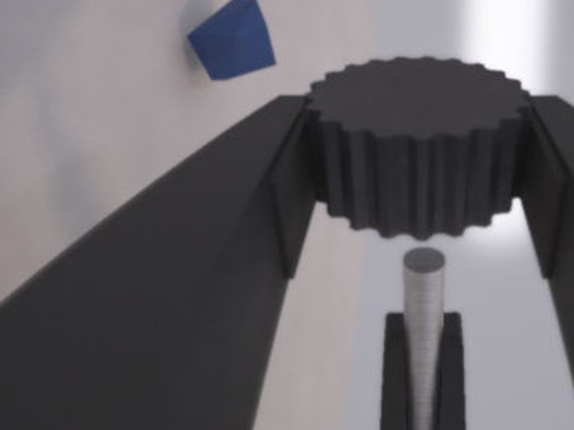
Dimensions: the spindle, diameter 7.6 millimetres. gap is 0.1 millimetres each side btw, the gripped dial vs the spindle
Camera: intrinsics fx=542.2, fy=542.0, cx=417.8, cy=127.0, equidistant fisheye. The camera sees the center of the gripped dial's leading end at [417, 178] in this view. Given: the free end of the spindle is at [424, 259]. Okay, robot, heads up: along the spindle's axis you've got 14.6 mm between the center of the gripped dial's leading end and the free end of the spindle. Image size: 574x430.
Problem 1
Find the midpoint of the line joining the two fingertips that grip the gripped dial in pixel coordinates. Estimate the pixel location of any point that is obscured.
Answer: [418, 133]
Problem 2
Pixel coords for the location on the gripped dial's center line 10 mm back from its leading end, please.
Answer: [417, 124]
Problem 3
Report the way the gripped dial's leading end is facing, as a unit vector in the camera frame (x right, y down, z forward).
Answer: [0.00, 0.91, 0.42]
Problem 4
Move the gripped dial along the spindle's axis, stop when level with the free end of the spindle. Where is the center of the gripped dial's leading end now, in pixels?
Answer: [417, 247]
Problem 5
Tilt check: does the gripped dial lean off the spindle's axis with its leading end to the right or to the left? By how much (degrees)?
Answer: 0°
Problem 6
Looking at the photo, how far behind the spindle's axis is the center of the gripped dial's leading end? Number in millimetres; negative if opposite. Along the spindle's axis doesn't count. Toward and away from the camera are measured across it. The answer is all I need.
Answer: 3.7
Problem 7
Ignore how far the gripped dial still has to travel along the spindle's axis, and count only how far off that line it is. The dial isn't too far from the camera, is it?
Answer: Yes, it is.
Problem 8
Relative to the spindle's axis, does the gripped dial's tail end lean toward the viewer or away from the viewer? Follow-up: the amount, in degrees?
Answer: 0°
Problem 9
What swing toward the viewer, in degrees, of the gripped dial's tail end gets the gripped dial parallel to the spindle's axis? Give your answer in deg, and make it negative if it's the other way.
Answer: 0
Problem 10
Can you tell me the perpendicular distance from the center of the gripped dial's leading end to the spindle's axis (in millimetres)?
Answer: 3.8
